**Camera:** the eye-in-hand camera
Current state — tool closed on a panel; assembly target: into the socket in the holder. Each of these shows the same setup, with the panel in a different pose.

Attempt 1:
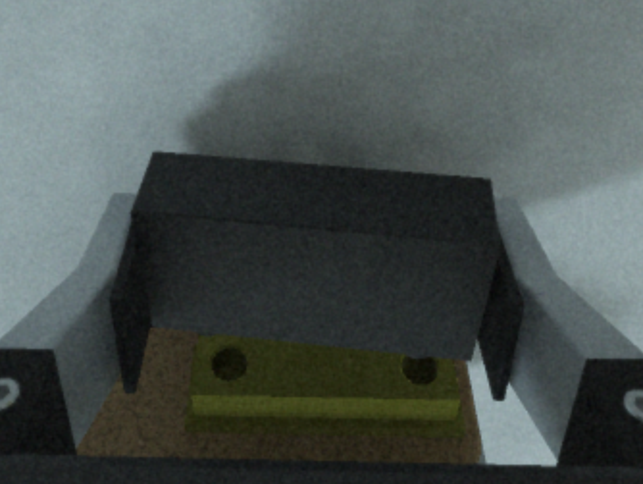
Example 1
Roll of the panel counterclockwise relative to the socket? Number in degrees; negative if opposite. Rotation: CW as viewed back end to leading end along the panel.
-6

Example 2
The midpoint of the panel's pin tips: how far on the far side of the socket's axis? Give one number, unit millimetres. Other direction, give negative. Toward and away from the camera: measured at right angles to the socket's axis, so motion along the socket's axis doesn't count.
-3.7

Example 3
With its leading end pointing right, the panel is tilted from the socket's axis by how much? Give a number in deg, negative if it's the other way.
0
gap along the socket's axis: 17.7 mm

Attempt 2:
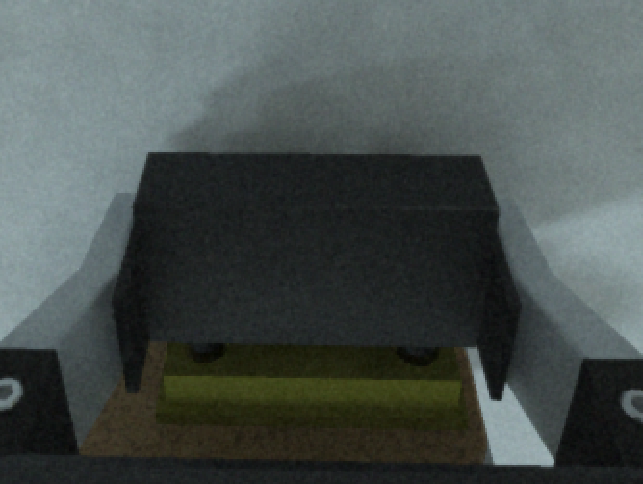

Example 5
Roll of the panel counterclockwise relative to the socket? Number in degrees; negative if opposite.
0

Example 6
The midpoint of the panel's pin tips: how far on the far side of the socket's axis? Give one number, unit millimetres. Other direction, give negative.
0.0

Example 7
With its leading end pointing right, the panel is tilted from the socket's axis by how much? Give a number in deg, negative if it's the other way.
0
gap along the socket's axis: 1.3 mm

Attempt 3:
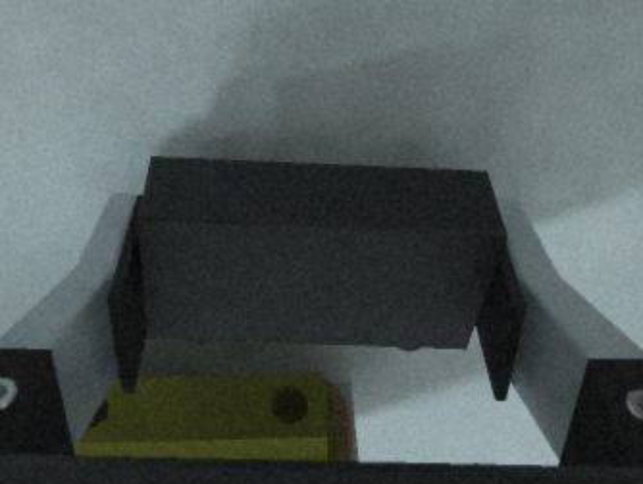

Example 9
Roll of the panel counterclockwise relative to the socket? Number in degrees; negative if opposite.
0

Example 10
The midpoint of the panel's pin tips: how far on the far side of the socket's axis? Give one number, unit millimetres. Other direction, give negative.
1.0

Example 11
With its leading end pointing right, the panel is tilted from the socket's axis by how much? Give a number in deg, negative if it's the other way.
-4
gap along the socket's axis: 17.3 mm

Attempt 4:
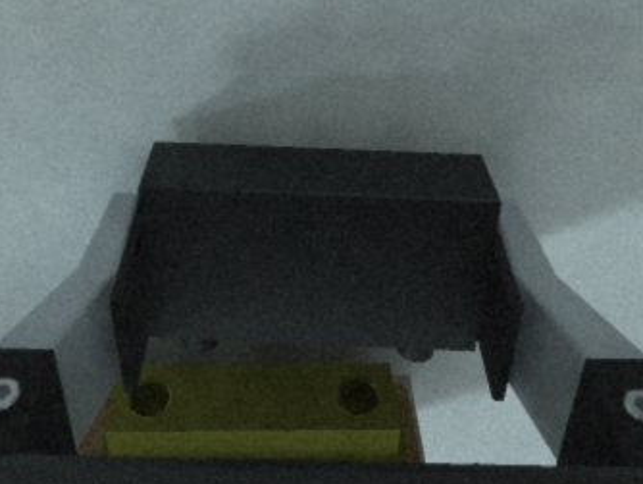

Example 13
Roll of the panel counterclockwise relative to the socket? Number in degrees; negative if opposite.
-2

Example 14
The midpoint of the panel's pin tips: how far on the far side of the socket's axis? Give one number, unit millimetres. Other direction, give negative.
2.3

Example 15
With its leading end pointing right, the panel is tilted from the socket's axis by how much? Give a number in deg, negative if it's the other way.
-2
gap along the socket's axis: 11.9 mm

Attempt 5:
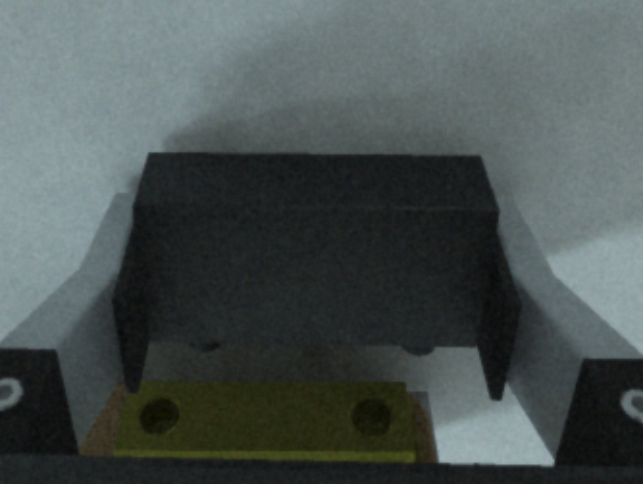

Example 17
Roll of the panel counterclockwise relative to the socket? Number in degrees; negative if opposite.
0

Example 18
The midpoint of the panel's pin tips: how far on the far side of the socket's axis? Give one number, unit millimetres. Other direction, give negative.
7.6

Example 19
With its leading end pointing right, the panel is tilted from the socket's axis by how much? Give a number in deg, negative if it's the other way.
-1
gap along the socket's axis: 11.5 mm

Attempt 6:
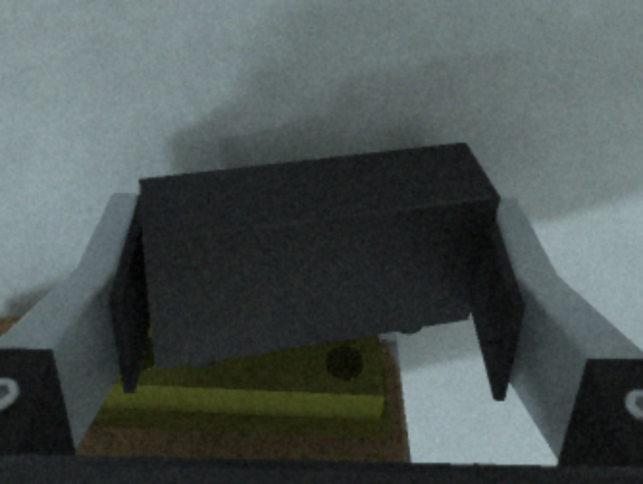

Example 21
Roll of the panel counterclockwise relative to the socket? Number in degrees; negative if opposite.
13

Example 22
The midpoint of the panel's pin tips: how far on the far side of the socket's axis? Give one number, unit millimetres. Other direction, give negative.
-0.1

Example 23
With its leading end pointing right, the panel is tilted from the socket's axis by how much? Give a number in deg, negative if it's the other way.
0
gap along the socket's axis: 7.7 mm
